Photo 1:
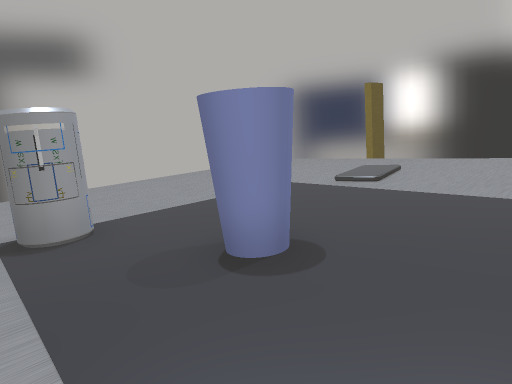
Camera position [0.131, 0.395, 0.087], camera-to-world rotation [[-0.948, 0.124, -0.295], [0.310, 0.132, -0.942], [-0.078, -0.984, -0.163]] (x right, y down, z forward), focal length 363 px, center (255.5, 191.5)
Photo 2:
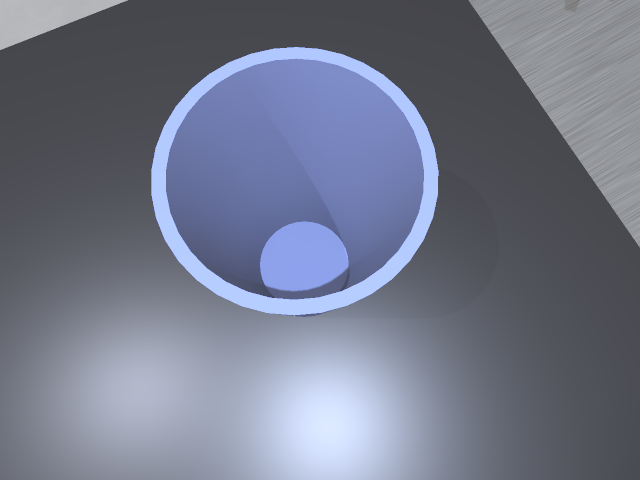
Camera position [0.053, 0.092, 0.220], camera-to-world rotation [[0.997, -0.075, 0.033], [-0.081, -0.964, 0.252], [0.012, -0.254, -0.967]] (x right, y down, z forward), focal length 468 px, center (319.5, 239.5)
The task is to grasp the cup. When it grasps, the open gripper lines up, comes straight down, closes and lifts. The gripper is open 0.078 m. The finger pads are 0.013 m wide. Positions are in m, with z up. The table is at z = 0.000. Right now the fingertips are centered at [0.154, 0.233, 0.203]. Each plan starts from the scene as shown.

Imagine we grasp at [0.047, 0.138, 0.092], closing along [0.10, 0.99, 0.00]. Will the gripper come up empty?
No.

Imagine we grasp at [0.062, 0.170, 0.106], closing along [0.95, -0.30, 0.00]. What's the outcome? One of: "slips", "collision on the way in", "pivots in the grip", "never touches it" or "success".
slips

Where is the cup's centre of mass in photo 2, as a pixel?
[301, 234]
